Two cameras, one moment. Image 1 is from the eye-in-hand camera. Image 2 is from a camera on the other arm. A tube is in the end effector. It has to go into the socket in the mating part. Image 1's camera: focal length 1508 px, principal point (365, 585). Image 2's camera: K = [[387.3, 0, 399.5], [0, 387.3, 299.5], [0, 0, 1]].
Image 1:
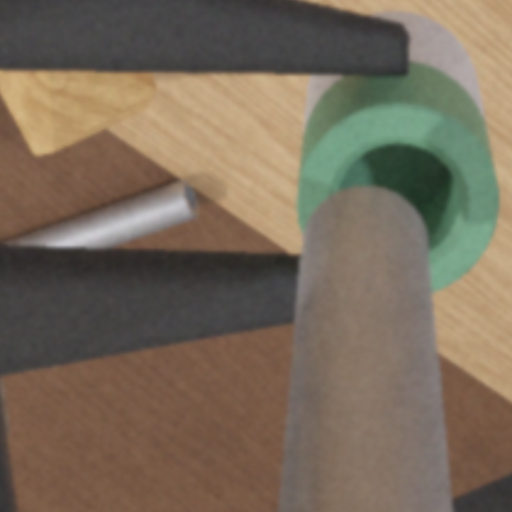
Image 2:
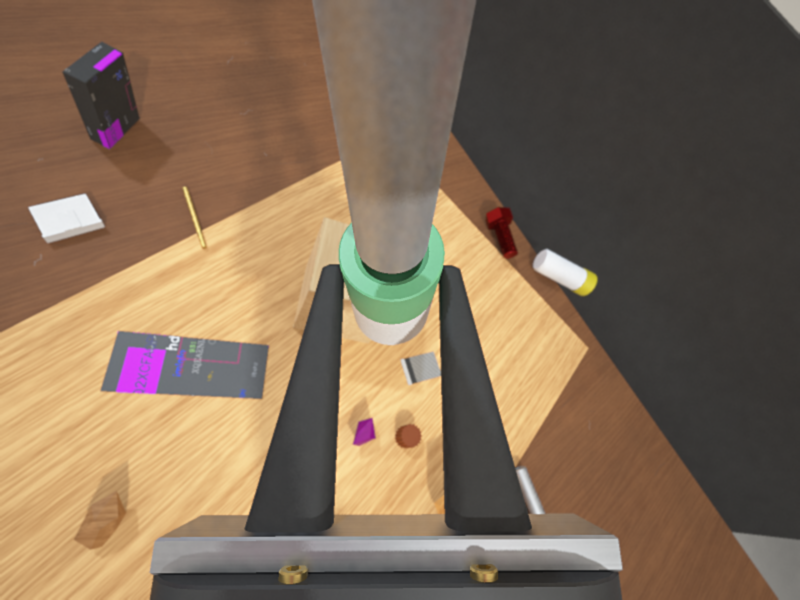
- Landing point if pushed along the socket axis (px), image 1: (365, 207)
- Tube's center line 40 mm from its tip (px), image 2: (393, 23)
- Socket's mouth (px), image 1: (398, 206)
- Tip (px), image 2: (391, 240)
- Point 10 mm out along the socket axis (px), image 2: (391, 227)
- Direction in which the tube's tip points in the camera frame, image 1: [0.00, -0.58, 0.82]
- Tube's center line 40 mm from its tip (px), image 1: (365, 428)
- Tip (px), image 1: (365, 247)
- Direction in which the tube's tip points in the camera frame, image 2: [-0.02, 0.34, 0.94]
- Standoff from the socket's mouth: 11.8 mm
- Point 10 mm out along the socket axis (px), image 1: (399, 240)
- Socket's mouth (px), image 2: (391, 250)
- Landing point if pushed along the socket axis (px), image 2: (391, 266)
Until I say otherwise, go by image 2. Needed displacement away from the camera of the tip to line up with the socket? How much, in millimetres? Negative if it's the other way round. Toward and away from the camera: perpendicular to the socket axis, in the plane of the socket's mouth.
3.8
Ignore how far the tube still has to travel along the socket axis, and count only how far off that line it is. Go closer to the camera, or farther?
Farther.
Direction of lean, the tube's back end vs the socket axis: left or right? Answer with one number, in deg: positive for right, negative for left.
0
